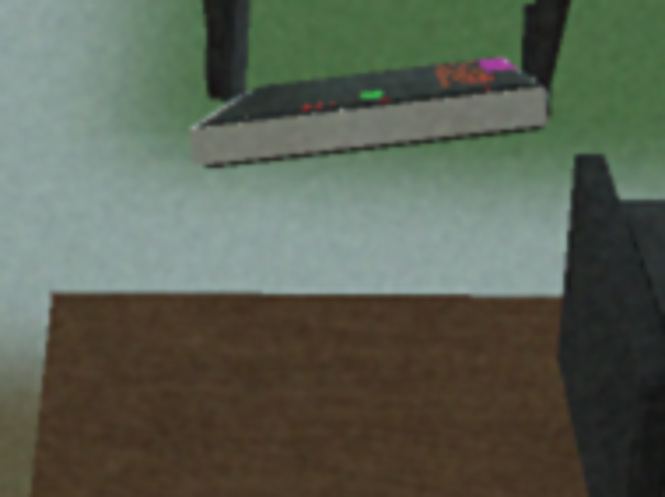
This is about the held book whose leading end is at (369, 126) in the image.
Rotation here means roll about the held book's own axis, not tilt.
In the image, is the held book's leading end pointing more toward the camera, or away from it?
Toward
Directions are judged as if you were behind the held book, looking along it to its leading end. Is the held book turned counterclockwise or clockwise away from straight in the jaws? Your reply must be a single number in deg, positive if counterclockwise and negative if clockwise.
-10
